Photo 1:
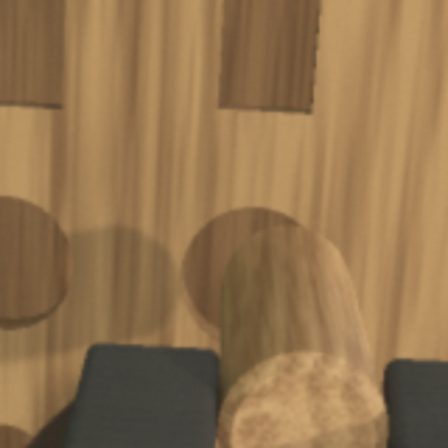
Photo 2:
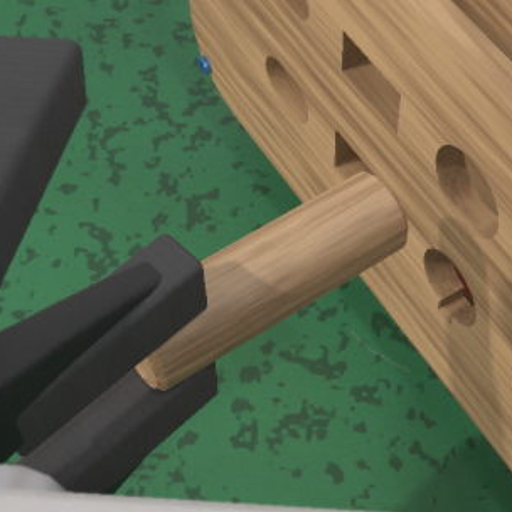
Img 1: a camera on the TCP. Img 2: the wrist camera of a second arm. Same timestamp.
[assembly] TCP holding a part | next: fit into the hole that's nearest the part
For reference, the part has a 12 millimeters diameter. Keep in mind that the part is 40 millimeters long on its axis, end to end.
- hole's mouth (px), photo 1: (252, 279)
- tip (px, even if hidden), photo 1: (285, 286)
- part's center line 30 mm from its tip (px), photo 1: (298, 391)
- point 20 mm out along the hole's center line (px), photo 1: (250, 324)
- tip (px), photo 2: (385, 207)
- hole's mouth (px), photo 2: (466, 192)
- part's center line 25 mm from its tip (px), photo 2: (233, 295)
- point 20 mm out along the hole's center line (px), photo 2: (349, 254)
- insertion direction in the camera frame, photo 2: [0.84, -0.42, 0.36]
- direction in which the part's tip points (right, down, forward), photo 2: [0.80, -0.44, 0.41]
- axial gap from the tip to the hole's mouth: 13 mm
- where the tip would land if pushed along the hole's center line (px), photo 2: (459, 168)
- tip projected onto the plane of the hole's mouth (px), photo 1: (284, 260)

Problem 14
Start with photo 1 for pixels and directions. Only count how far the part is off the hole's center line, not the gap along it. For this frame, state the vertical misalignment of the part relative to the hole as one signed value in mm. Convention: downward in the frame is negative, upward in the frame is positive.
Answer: +2 mm

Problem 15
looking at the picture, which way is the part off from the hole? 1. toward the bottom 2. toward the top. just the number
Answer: 2

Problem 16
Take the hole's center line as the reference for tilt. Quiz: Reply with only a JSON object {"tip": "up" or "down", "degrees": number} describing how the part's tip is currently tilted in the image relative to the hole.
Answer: {"tip": "up", "degrees": 3}

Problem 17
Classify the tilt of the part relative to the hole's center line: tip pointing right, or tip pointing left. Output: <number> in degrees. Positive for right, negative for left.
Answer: -1

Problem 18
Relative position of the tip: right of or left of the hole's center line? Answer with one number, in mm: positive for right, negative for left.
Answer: 3

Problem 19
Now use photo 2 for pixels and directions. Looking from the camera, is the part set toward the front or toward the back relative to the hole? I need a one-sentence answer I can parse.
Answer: It is set toward the front.
